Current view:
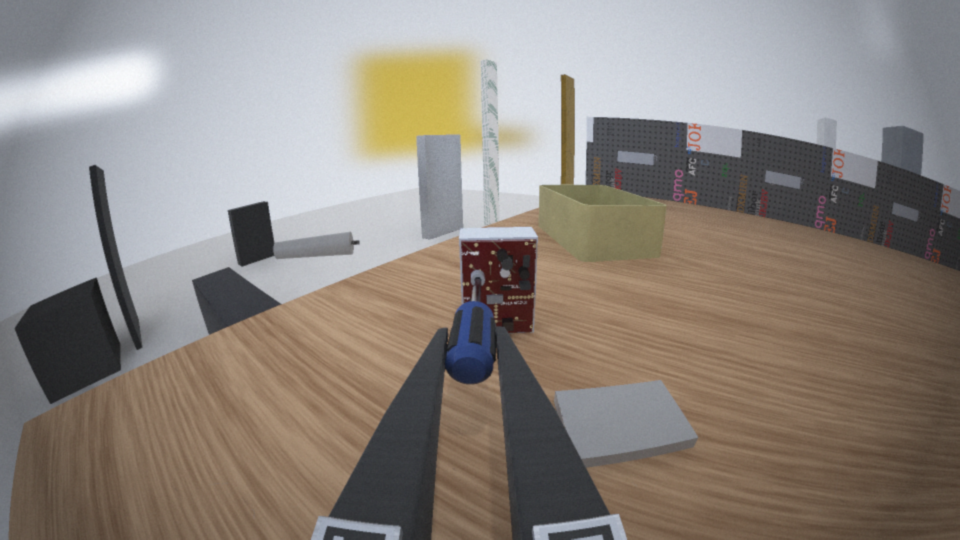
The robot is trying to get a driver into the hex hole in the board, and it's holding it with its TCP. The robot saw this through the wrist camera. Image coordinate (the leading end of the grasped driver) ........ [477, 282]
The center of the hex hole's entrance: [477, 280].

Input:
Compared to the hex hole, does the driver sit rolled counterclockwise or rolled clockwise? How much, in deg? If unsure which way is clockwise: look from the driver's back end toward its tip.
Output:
Unclear from this view: probably between 2° clockwise and 31° counterclockwise. A closer look or another angle would help.

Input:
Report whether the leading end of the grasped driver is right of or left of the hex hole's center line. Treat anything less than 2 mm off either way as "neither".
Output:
neither

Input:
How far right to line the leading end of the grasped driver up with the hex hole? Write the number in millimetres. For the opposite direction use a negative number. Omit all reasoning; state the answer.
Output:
0.1

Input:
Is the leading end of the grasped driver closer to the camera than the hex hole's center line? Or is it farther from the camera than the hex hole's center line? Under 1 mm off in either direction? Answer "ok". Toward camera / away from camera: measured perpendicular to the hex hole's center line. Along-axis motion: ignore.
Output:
ok
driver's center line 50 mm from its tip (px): [473, 324]
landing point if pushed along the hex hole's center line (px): [477, 280]
